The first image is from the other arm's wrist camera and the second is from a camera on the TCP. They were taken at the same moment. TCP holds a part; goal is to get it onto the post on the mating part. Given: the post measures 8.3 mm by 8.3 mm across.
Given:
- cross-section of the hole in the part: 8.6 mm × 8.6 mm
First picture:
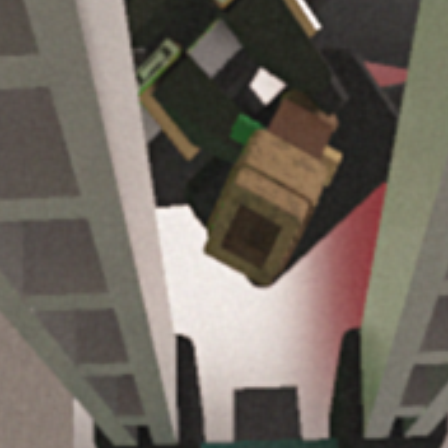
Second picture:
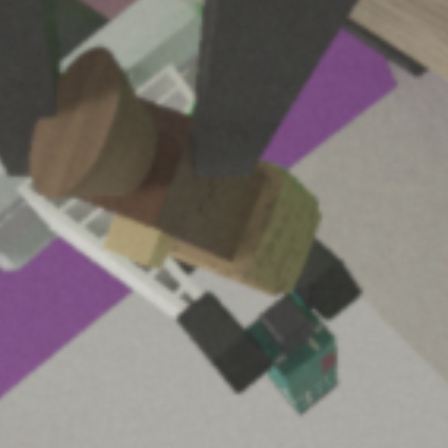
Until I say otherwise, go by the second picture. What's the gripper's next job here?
Tilt the part's rear end 8° to the right and 6° toward the top of the picture, pivoting on its leading end. Twist it 27° clockwise, as seen from its rear end. Shift the part 0.7 mm to the left and 0.9 mm toward the bottom of the picture. Then guide it straight on.
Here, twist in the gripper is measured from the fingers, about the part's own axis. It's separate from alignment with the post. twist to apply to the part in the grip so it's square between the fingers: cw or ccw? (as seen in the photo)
ccw
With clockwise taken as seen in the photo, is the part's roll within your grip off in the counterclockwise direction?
No
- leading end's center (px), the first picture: (250, 237)
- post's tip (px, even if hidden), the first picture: (265, 413)
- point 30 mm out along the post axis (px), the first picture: (261, 323)
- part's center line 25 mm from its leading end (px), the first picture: (271, 192)
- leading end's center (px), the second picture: (267, 238)
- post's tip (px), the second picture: (285, 317)
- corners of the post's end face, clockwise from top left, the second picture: (262, 315), (287, 295), (307, 319), (282, 339)
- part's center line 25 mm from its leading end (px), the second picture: (229, 214)
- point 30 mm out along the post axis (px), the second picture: (277, 290)
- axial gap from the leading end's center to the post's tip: 67.6 mm
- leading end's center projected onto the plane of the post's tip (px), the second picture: (288, 313)
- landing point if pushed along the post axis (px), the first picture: (256, 411)
